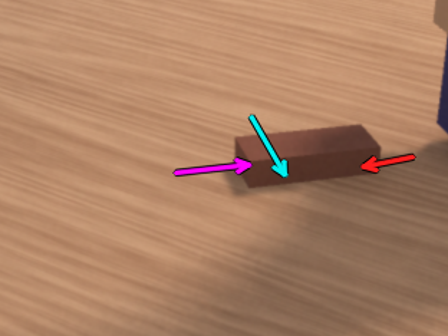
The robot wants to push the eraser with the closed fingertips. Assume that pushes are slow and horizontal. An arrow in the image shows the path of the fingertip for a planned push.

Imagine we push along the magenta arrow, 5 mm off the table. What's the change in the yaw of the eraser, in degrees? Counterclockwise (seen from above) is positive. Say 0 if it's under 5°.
0
